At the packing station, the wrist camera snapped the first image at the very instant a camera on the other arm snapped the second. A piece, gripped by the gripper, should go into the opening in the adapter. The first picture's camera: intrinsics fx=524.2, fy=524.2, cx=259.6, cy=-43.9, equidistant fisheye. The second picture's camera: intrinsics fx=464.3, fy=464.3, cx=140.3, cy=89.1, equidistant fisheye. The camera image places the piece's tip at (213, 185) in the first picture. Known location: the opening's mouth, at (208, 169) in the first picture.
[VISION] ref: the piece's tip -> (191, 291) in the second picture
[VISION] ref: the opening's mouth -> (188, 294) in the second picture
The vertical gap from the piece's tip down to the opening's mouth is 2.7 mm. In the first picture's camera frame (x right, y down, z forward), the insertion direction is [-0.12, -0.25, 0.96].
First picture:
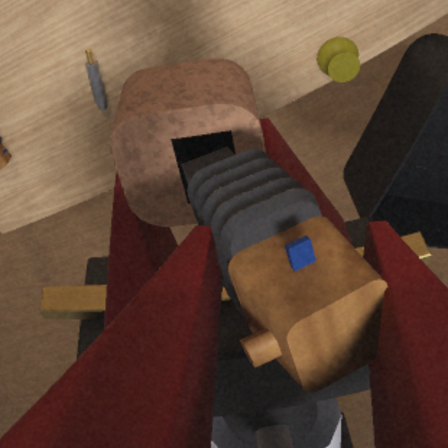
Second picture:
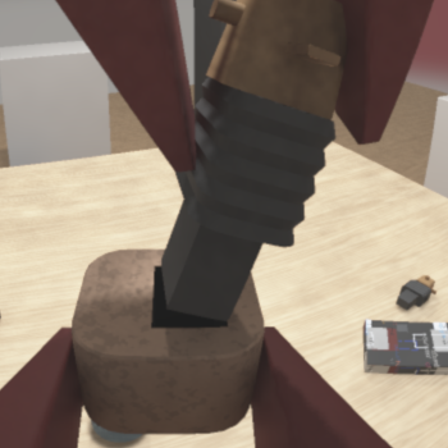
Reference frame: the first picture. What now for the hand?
Tilt the piece's tail end 17° to the left and 11° away from the viewer, pivoting on its leading end. Roll it 3° clockwise, as seen from its tail end. Shift the piece 2.5 mm toward the viewer. Then push it straight in.
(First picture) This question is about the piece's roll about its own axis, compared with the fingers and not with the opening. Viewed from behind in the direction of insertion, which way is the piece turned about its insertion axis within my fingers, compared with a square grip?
Anticlockwise
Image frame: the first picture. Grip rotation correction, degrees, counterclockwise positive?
-11°
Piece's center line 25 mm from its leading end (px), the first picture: (261, 244)
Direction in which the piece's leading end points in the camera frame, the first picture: [-0.41, -0.05, 0.91]
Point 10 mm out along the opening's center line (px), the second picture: (189, 249)
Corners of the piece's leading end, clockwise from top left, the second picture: (161, 264), (210, 276), (225, 321), (167, 309)
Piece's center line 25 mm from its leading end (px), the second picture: (242, 161)
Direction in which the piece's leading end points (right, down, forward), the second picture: [-0.30, 0.95, 0.10]
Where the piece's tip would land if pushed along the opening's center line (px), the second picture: (190, 302)
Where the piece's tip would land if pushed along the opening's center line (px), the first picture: (212, 177)
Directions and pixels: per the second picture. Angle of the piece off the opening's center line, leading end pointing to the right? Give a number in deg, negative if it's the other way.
-18
